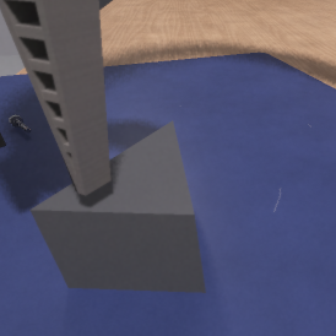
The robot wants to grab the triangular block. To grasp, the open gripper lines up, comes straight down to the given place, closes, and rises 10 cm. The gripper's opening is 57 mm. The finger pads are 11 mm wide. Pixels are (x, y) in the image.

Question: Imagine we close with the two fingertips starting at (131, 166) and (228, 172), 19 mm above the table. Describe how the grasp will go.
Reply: It's held firmly, and lifts cleanly.
